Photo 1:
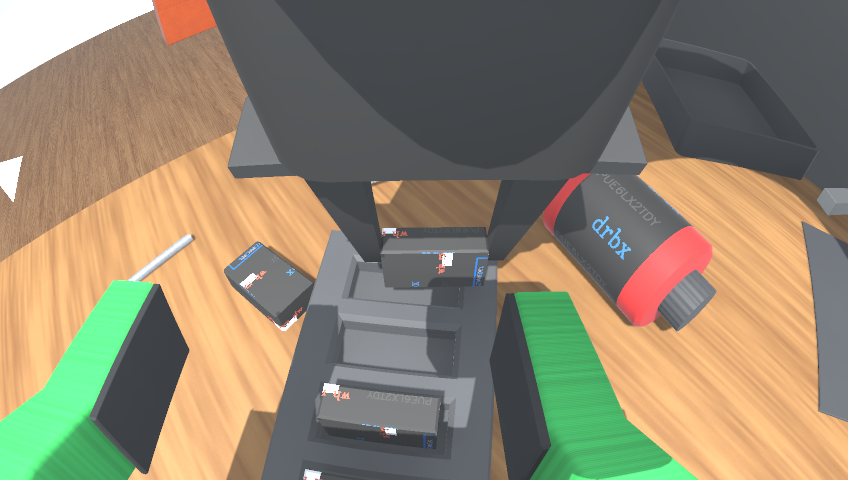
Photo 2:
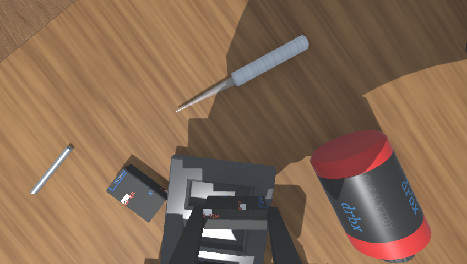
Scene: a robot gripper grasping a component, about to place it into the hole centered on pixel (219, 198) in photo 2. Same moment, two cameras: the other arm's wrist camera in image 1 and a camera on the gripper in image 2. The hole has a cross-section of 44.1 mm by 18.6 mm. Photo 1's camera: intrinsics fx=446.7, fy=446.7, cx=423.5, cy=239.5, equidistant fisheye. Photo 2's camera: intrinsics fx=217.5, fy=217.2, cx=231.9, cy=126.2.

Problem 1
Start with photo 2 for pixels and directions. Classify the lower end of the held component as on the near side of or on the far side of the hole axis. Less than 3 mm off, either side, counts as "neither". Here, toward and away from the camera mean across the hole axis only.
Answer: neither
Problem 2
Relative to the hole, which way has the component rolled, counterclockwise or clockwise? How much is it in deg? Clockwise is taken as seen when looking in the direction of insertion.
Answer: counterclockwise, 7 degrees
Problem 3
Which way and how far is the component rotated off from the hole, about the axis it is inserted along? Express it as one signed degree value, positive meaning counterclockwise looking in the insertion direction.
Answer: +7°
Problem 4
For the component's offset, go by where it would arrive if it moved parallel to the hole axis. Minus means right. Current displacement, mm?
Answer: -11.6 mm
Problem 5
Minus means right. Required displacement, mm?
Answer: 11.6 mm
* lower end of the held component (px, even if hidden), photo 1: (433, 275)
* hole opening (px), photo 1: (405, 280)
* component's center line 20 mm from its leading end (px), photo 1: (434, 242)
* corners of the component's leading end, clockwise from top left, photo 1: (388, 265), (478, 263), (481, 285), (387, 286)
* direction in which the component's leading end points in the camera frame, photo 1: [0.01, 0.66, 0.75]
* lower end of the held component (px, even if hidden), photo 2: (235, 203)
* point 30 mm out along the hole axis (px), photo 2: (215, 219)
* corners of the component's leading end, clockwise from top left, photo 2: (209, 196), (262, 196), (262, 211), (209, 211)
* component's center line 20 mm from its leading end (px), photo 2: (235, 218)
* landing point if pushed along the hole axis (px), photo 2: (235, 200)
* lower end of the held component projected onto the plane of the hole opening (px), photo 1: (433, 283)
